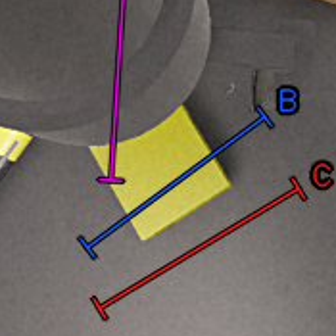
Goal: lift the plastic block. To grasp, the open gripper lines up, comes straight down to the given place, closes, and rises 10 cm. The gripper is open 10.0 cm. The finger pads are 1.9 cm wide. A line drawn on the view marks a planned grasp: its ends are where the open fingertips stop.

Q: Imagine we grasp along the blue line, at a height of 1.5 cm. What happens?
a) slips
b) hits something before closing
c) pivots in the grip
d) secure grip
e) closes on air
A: d
